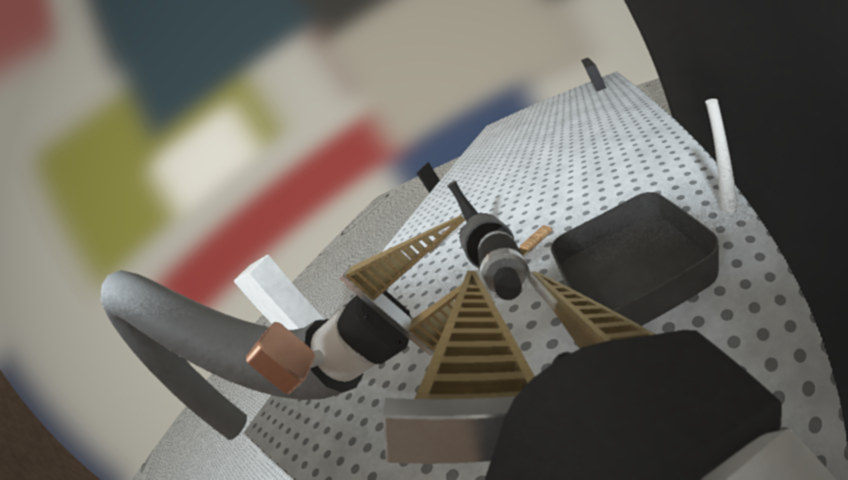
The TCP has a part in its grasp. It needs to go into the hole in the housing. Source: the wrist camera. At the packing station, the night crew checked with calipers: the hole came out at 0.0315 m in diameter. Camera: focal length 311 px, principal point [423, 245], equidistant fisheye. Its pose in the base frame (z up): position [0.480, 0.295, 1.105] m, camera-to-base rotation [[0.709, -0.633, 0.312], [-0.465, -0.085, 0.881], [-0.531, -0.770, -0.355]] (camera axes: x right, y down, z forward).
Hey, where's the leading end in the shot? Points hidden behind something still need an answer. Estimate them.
[497, 249]

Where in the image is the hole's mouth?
[490, 245]

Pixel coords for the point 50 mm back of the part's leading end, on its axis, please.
[505, 277]

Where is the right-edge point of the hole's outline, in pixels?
[512, 245]

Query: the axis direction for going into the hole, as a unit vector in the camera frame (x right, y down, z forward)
[-0.02, -0.28, 0.96]

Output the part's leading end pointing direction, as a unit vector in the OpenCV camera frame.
[0.15, -0.26, 0.95]

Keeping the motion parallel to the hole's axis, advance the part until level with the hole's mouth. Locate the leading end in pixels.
[496, 248]

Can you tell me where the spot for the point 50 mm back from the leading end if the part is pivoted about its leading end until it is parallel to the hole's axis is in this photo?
[520, 278]

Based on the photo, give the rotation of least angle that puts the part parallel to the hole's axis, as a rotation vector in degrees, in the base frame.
[5, -2, 7]

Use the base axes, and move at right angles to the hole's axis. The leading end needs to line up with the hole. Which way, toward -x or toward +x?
-x

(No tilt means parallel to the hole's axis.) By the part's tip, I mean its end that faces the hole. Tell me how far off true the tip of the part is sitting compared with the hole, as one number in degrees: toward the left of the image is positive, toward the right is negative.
-9°

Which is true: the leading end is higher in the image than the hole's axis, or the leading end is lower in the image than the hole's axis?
lower

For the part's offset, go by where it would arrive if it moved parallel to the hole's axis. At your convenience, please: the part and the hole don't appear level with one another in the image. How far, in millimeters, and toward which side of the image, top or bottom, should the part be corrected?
Toward the top, 2.1 mm

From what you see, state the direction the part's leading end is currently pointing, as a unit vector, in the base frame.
[0.57, 0.80, -0.21]

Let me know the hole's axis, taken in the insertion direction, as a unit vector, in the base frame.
[0.46, 0.88, -0.12]

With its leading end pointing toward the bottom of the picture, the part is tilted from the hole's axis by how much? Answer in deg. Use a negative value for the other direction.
1
